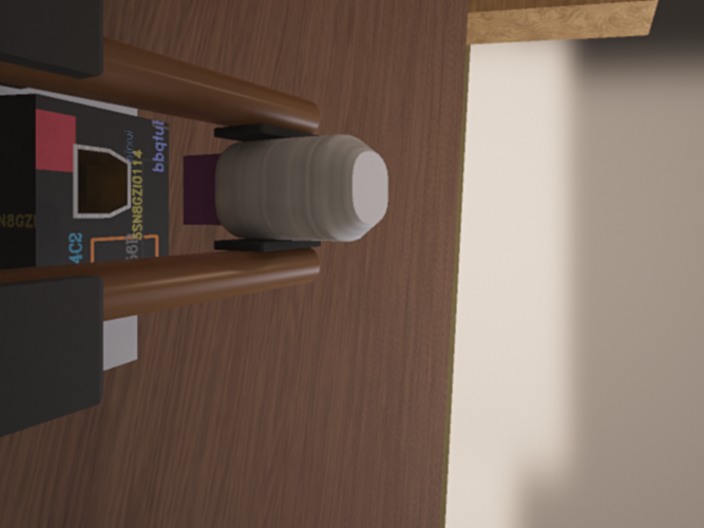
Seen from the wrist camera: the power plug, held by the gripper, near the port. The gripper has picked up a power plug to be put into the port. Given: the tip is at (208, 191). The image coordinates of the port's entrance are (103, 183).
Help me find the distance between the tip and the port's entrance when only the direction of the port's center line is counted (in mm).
35.4 mm

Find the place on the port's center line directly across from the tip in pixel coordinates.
(217, 181)

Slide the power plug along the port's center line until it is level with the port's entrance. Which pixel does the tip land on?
(93, 192)

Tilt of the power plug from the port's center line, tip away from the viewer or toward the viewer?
Away

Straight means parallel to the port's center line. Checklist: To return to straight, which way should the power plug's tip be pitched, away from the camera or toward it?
The tip should be pitched 12.5° toward the camera.

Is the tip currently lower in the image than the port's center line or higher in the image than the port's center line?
Lower

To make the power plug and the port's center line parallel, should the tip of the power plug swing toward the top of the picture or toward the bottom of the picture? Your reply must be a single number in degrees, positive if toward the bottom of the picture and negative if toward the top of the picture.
-0.8

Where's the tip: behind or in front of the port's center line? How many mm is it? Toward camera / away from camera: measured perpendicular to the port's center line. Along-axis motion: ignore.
In front, 3.1 mm

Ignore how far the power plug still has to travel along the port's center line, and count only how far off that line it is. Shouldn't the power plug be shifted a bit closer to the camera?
No
